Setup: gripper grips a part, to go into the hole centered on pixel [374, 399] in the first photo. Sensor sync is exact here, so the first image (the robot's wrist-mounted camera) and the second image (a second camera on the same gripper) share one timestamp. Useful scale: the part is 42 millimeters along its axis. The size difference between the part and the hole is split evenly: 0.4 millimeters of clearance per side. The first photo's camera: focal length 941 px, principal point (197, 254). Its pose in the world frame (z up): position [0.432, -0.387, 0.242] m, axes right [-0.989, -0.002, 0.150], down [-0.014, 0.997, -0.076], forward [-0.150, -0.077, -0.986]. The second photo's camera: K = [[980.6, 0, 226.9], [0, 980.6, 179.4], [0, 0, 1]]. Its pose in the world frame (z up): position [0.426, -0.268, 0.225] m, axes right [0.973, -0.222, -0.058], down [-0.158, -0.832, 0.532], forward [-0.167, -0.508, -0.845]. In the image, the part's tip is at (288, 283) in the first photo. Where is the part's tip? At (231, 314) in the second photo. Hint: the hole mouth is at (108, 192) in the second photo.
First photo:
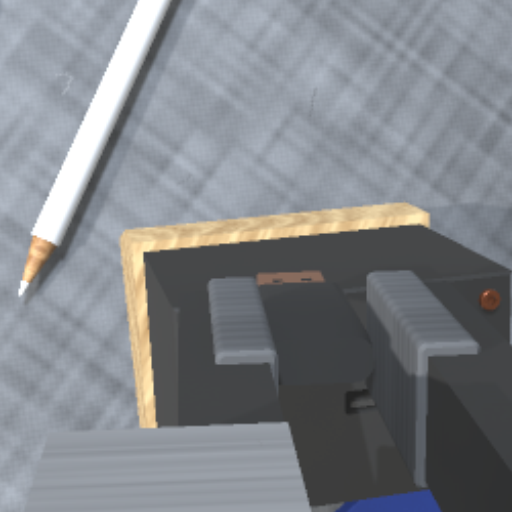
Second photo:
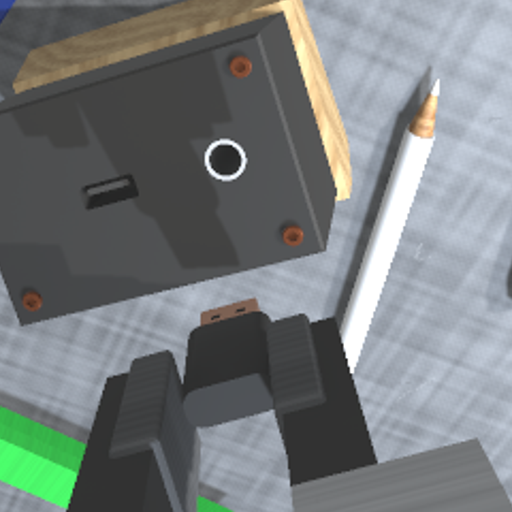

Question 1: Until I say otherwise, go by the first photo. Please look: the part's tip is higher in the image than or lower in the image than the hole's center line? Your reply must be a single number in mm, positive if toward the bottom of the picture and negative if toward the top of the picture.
-29
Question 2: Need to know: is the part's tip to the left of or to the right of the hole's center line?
Left
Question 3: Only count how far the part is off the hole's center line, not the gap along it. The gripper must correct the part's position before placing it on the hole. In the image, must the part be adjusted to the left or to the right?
To the right
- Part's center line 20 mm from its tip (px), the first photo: (301, 315)
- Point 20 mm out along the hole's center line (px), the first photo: (411, 439)
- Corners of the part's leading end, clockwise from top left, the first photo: (257, 273), (320, 270), (320, 293), (257, 296)
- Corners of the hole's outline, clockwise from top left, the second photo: (77, 188), (131, 173), (139, 196), (85, 210)
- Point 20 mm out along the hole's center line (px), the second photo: (80, 219)
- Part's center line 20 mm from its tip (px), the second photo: (231, 350)
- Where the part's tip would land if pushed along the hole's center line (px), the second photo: (237, 298)
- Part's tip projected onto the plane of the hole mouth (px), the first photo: (277, 271)
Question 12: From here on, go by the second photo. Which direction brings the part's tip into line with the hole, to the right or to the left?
Left
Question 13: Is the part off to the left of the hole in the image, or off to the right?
It's off to the right.
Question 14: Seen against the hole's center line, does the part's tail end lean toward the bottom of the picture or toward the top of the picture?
Up
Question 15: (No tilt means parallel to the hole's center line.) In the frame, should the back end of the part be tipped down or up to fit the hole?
down
